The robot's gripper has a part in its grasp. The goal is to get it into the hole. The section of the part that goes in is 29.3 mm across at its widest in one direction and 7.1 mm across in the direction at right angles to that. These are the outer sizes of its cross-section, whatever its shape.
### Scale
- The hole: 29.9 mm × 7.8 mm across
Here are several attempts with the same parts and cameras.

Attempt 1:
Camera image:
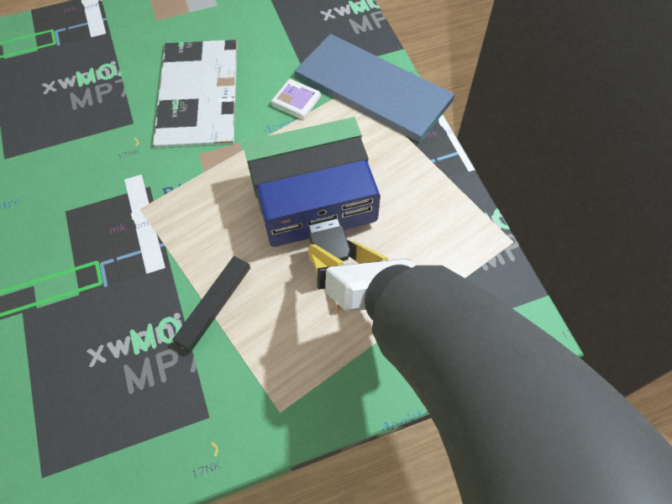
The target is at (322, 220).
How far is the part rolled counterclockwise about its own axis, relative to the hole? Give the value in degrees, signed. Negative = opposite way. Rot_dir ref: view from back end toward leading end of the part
0.0
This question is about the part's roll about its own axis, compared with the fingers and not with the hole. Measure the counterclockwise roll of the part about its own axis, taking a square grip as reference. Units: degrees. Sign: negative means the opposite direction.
17.8
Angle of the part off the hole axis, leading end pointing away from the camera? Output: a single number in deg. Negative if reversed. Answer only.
-0.3
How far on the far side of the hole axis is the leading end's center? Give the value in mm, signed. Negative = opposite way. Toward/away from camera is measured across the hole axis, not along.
-0.2
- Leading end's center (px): (323, 223)
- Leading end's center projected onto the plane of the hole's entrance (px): (322, 220)
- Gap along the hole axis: 4.5 mm

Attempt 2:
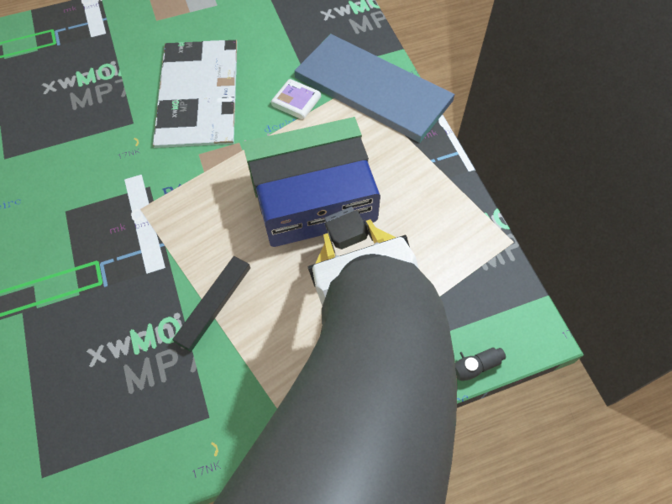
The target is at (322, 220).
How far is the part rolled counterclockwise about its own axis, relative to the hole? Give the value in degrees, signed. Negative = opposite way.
8.0
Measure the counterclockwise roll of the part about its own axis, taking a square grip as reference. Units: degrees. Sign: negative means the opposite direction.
0.9
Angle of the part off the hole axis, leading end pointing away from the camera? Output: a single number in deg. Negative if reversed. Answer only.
20.1
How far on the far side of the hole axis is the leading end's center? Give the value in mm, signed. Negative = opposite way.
-9.0
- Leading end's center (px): (338, 214)
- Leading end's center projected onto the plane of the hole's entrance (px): (337, 210)
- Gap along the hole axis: 4.9 mm

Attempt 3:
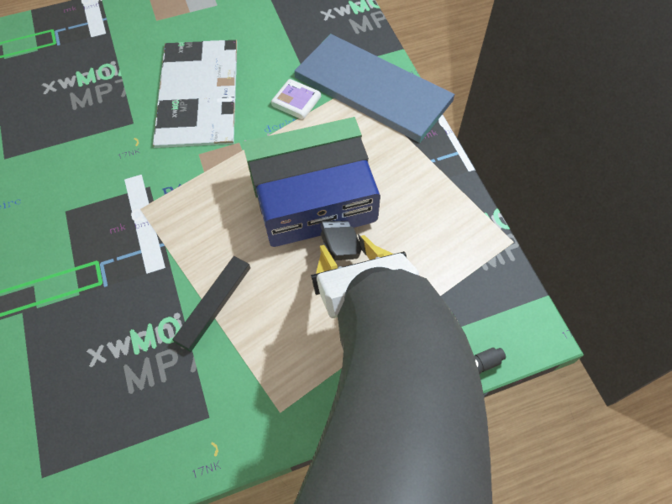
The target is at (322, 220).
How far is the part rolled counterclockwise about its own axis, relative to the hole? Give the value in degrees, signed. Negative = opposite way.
-20.3
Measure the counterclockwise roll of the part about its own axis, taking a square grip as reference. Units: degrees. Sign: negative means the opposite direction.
-20.2
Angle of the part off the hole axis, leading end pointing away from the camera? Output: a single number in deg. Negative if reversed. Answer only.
4.8
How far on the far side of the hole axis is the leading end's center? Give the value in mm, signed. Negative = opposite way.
11.5
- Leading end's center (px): (334, 223)
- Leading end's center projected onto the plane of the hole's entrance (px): (334, 222)
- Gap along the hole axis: 0.5 mm

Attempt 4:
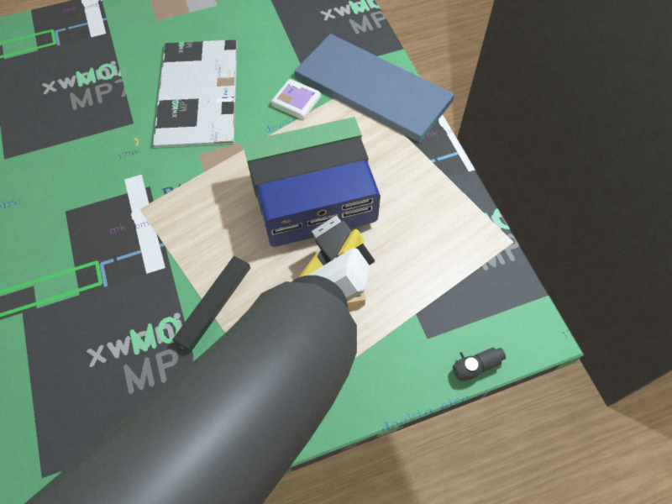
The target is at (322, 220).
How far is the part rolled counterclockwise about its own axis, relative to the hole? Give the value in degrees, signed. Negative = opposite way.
7.1
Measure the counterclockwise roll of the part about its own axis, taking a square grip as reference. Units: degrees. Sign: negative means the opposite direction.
-24.7
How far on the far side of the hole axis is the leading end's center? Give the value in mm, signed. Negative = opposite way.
-9.6
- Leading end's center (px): (324, 224)
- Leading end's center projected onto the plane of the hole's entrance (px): (321, 215)
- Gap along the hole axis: 11.1 mm

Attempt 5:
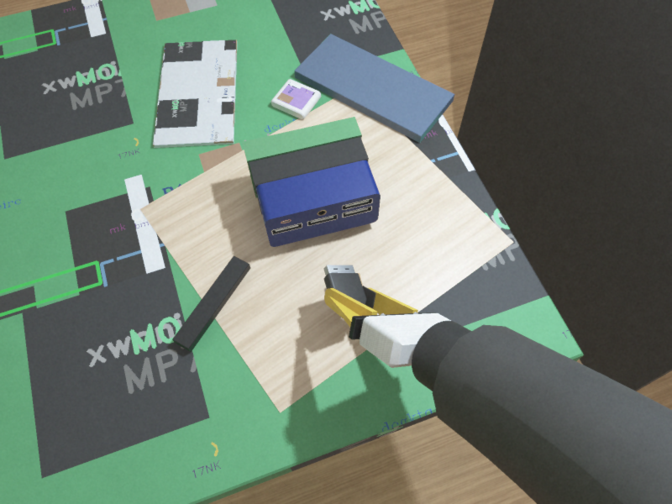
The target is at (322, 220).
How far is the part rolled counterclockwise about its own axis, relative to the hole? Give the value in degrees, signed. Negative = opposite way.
-29.5
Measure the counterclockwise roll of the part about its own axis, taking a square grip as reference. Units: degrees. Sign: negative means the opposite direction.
0.0
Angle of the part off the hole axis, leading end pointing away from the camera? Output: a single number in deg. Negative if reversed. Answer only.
0.0
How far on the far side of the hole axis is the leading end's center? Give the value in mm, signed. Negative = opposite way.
-9.1
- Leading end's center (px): (338, 266)
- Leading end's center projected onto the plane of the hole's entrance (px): (322, 215)
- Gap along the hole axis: 58.9 mm

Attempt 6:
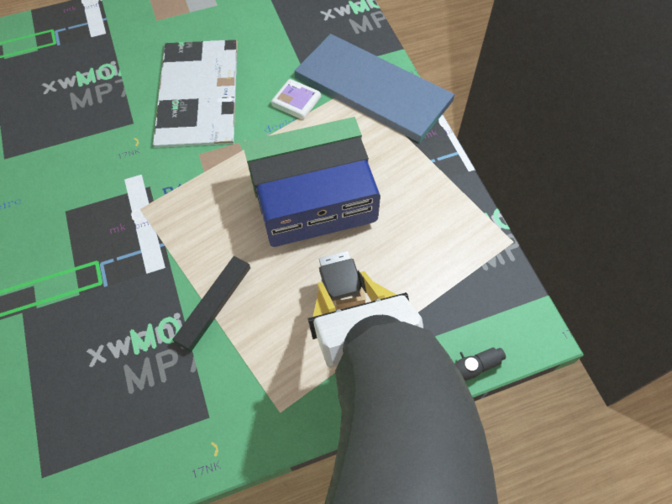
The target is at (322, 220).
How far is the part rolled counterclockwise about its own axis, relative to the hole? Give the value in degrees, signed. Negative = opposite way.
0.0
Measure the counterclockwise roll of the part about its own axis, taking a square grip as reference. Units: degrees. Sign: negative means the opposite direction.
0.0
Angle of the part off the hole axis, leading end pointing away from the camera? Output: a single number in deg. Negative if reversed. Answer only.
0.0
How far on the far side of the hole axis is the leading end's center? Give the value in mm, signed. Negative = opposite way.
0.0
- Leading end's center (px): (333, 256)
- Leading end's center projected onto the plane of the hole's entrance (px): (322, 220)
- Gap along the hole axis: 42.0 mm

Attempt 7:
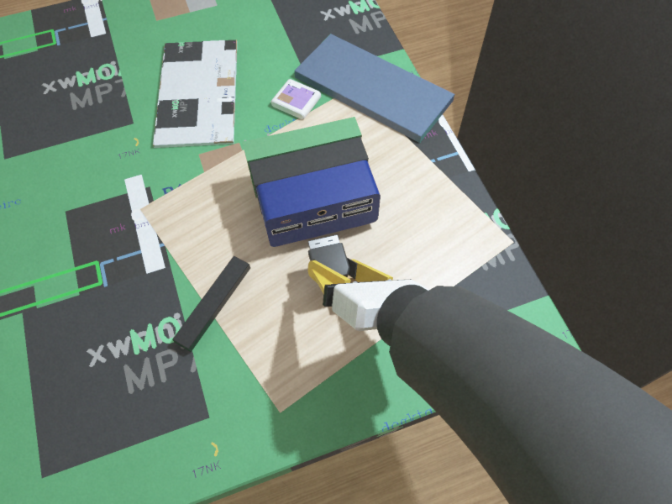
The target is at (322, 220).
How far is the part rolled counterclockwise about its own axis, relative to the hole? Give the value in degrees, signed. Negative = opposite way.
-1.4
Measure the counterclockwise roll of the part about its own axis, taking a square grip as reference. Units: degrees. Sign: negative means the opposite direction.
22.5
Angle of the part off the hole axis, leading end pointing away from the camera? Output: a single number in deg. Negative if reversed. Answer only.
-1.0
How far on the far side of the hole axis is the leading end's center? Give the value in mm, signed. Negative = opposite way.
-3.7
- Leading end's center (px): (322, 239)
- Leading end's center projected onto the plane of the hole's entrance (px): (316, 220)
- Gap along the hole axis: 23.5 mm

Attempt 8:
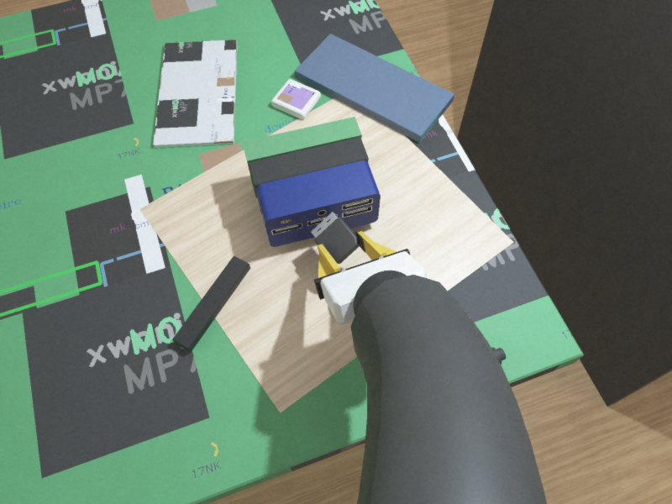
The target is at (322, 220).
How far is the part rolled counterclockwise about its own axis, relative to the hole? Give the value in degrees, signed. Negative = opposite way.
25.8
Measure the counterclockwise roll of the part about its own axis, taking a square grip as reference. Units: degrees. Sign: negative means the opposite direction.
25.8
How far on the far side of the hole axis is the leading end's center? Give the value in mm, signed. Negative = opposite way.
-6.3
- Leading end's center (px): (322, 222)
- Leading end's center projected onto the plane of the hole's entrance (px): (321, 217)
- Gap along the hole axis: 6.5 mm
